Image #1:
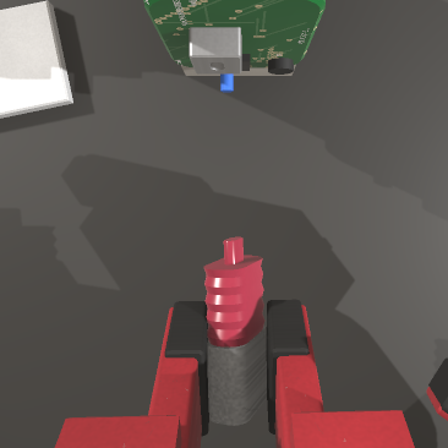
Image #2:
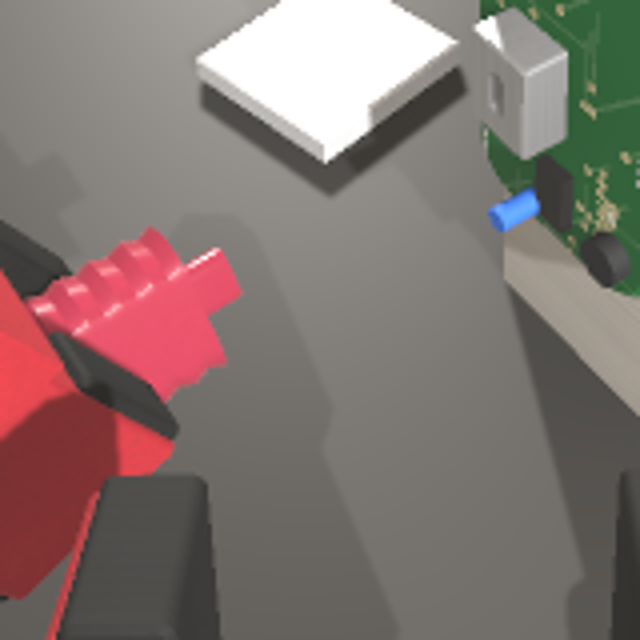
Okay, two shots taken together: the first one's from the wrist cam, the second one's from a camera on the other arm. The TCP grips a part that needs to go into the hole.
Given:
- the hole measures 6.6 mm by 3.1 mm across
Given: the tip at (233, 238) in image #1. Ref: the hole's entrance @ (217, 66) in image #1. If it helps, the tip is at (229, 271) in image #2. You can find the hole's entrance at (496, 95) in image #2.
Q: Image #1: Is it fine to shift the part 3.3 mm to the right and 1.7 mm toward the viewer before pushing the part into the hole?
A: No. That move goes the wrong way. Tilt the part's rear end 3° toward the viewer, pivoting on its tip. Twist it 23° clockwise, as seen from its rear end. Move the part 3.3 mm to the left and 1.7 mm toward the viewer. Then guide it straight in.
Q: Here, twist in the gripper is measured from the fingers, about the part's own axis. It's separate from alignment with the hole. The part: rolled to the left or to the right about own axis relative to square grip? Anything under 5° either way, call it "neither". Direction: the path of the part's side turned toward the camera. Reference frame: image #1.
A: left
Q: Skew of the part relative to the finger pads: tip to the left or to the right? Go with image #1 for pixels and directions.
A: left
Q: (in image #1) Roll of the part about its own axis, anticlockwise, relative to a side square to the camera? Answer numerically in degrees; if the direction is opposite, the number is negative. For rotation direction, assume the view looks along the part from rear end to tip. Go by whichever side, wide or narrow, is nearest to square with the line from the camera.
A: 25
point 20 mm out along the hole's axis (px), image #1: (217, 157)
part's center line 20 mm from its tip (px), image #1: (236, 328)
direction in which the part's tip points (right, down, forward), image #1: [-0.04, -1.00, -0.03]
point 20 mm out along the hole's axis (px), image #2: (353, 168)
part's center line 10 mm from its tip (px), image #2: (147, 320)
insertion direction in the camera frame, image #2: [0.81, -0.42, 0.42]
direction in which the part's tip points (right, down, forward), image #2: [0.79, -0.47, 0.40]
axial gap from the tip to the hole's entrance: 38.1 mm
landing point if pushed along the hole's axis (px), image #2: (513, 121)
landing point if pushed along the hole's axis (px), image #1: (231, 68)
